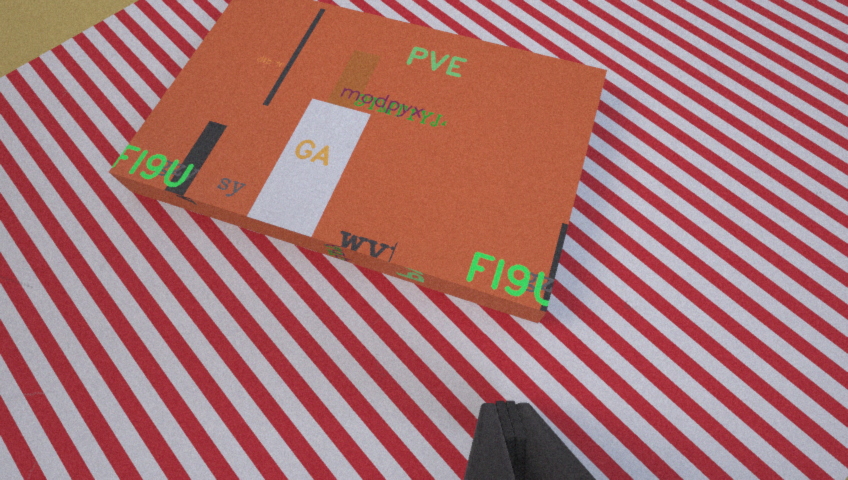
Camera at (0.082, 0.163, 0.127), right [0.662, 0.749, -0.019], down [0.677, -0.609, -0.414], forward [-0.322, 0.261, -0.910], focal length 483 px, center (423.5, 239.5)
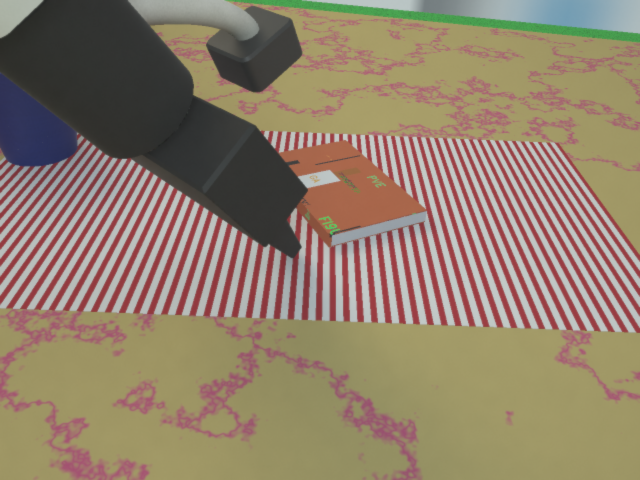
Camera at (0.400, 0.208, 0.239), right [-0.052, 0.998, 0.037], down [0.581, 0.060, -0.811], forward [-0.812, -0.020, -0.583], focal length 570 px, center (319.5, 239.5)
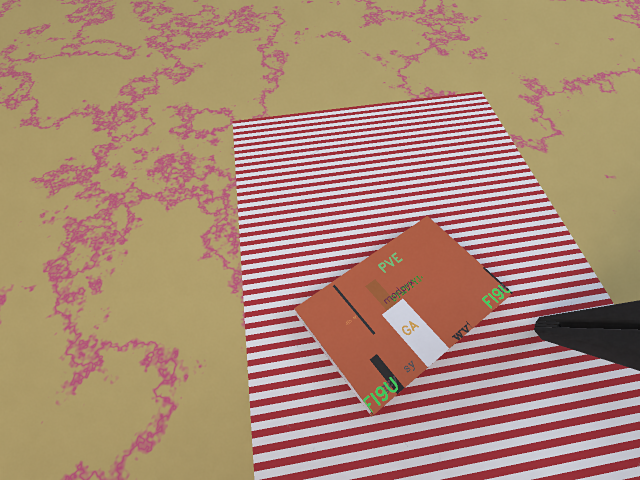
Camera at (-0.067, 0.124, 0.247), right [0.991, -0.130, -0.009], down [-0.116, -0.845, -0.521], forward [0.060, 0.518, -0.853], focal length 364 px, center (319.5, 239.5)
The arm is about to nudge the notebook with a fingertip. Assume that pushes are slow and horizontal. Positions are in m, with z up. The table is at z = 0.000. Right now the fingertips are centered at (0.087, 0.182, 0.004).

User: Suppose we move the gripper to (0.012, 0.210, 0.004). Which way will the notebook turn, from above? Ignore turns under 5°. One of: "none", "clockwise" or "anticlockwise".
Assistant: anticlockwise
